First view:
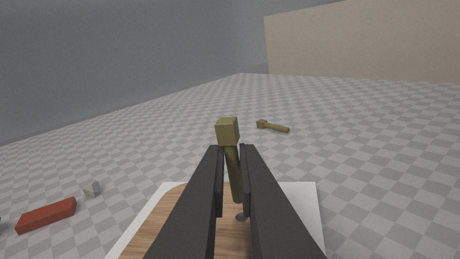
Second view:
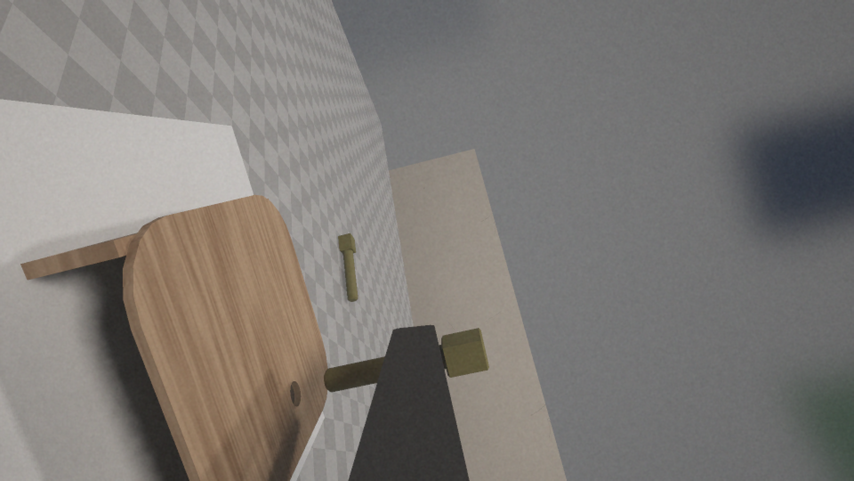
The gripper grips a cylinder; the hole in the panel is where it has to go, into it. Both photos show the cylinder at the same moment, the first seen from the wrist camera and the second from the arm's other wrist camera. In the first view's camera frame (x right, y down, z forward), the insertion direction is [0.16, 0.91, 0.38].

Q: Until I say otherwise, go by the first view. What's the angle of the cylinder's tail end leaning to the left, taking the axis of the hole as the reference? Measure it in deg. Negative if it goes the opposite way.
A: -0.5
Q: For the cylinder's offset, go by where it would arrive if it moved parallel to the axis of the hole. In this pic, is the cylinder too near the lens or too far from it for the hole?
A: Too far
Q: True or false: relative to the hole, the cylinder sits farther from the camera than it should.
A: True
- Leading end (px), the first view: (239, 200)
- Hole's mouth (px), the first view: (241, 216)
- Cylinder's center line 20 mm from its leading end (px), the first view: (233, 167)
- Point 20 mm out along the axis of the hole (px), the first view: (236, 185)
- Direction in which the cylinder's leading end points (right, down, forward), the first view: [0.15, 0.91, 0.38]
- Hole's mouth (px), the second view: (295, 393)
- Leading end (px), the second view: (327, 380)
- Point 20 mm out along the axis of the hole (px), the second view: (364, 378)
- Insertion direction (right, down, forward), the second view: [-0.97, 0.23, 0.08]
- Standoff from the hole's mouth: 8.7 mm
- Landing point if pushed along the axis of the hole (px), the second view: (297, 387)
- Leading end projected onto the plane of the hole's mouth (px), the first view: (241, 213)
